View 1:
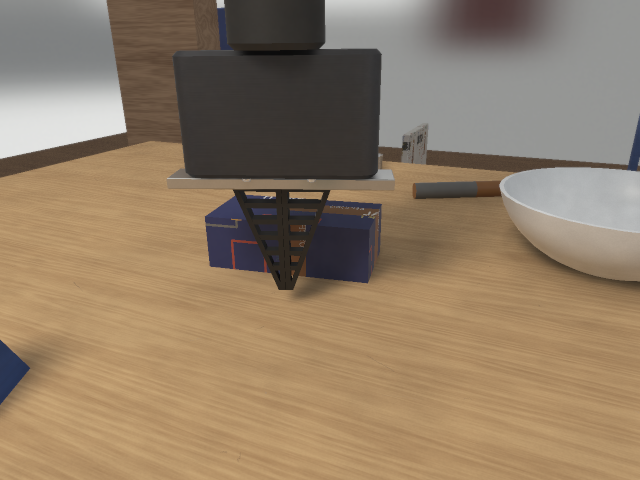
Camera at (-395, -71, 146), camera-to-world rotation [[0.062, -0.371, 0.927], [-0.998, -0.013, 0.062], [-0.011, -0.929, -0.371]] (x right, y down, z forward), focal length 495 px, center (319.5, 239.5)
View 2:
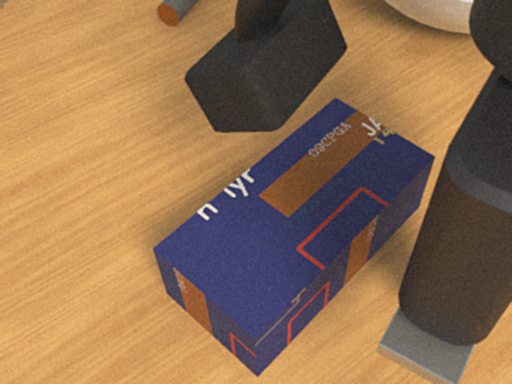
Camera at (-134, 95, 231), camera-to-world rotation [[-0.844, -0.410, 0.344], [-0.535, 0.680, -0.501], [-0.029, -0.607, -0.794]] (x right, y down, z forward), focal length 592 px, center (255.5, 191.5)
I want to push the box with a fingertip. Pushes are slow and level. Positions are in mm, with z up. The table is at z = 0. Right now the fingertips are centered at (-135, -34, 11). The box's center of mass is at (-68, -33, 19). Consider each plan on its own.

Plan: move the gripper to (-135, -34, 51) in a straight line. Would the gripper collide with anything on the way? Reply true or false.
false

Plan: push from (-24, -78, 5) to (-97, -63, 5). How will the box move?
It slides, and turns clockwise by about 45° (seen from above).

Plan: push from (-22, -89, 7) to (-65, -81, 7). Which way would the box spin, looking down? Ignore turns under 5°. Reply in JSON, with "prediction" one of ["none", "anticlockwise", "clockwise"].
{"prediction": "clockwise"}
